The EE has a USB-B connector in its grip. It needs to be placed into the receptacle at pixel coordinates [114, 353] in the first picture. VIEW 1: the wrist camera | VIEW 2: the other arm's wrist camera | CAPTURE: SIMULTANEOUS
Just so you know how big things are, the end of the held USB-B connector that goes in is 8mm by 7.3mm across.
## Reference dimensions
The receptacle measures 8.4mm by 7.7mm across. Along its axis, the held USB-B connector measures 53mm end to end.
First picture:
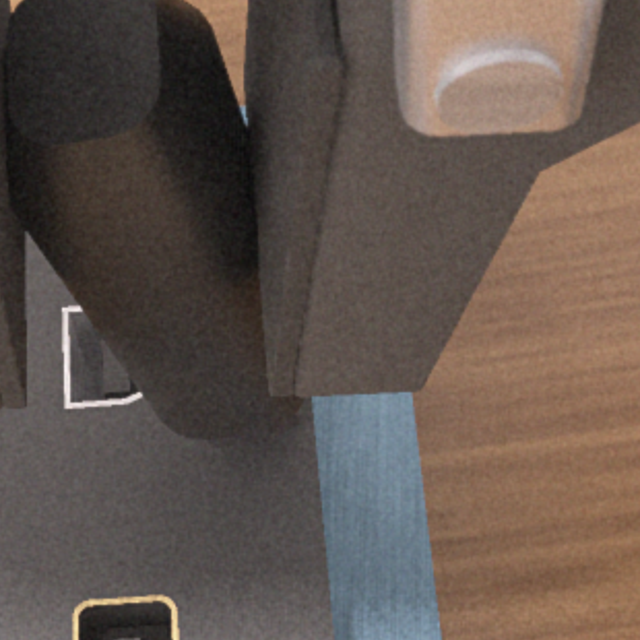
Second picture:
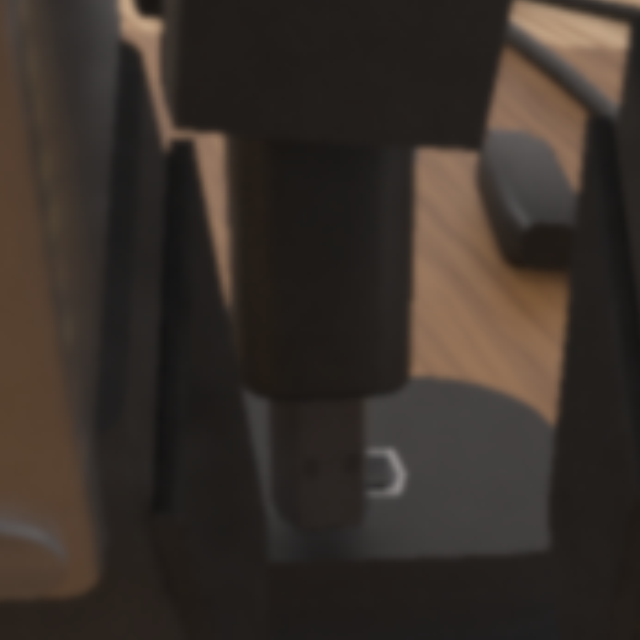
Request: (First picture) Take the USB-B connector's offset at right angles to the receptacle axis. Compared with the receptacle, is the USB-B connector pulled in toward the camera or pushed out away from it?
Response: Pulled in
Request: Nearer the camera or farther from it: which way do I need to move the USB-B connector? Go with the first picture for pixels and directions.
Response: Farther from it.
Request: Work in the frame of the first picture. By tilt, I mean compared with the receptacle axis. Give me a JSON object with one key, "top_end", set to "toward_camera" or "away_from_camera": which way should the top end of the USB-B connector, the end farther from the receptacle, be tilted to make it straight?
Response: {"top_end": "away_from_camera"}
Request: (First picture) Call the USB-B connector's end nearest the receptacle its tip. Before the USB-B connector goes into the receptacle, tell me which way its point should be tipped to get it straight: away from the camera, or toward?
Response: Toward
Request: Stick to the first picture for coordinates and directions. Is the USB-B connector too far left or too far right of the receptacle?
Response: right
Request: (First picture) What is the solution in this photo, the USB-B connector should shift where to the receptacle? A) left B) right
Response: A
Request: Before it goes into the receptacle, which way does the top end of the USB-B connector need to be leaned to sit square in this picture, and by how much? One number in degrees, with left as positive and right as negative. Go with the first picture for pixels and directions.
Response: -8°
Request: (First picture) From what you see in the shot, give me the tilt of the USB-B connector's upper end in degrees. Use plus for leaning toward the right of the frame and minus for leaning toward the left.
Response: -8°
